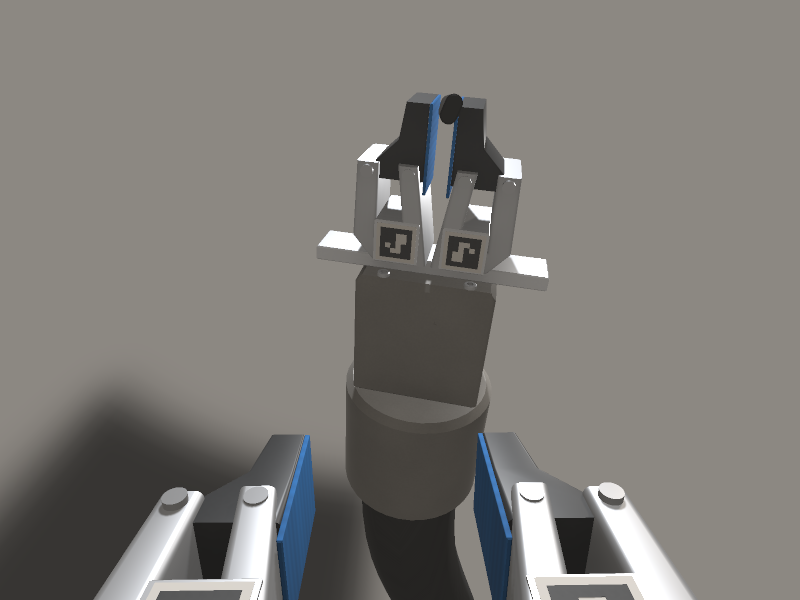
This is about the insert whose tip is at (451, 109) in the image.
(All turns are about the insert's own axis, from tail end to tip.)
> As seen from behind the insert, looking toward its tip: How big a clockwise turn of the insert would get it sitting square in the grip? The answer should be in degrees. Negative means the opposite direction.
+18
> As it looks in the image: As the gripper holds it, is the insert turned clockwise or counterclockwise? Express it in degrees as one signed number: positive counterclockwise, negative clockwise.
-18
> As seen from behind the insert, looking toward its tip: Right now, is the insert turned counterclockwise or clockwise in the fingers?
counterclockwise
